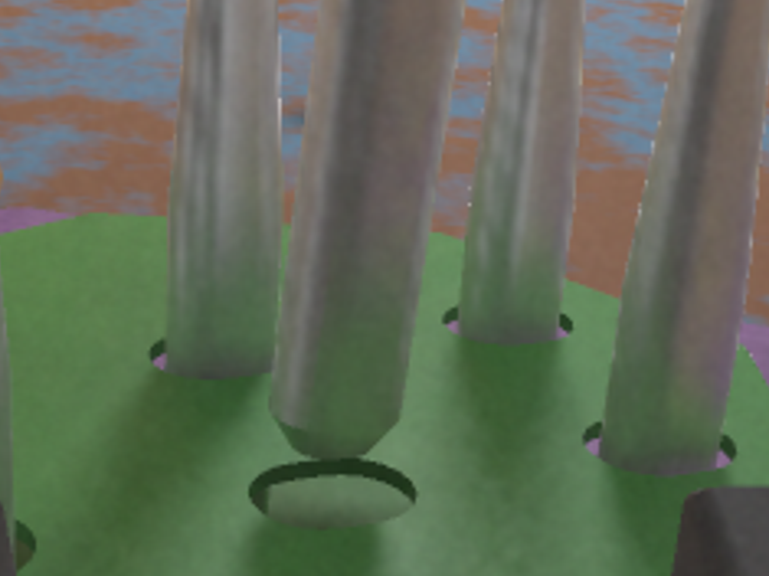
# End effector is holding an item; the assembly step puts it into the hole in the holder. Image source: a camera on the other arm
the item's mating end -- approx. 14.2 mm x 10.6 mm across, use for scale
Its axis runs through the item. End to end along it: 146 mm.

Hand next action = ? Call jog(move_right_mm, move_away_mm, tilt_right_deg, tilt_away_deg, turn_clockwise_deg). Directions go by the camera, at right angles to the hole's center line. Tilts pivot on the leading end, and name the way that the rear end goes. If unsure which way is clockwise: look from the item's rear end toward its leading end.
jog(0.7, 0.0, -4, -4, 1)
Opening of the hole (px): (332, 491)
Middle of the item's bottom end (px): (329, 446)
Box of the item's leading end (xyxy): [290, 433, 368, 459]
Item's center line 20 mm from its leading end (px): (355, 265)
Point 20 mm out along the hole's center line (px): (344, 319)
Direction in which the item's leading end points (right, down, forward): [-0.13, 0.93, 0.34]
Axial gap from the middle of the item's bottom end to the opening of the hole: 5 mm
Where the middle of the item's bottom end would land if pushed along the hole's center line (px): (326, 491)
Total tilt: 5.4°
